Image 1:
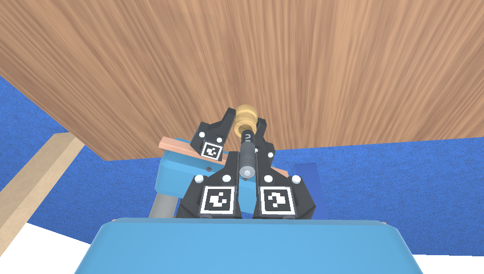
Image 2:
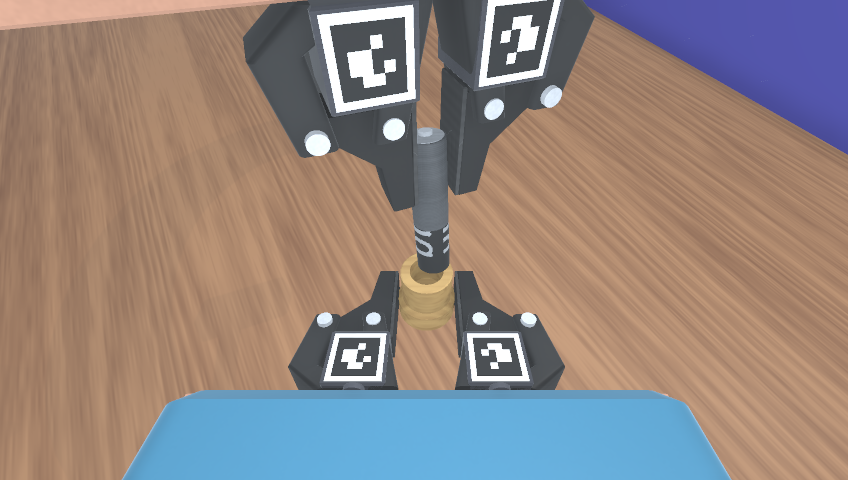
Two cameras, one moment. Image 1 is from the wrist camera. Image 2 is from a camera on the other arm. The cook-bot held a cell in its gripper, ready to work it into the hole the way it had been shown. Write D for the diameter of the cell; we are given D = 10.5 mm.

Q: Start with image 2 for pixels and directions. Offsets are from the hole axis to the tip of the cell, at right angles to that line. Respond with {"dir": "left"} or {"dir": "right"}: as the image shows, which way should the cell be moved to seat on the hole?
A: {"dir": "left"}
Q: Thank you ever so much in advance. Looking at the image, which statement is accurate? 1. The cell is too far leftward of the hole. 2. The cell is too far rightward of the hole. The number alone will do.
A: 2
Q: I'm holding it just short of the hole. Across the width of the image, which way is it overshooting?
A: To the right.
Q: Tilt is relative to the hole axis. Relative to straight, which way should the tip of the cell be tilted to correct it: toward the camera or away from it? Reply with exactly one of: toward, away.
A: away
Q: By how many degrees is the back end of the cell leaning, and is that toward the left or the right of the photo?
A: 4°, toward the left.
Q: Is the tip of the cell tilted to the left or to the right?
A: The tip is tilted to the right.
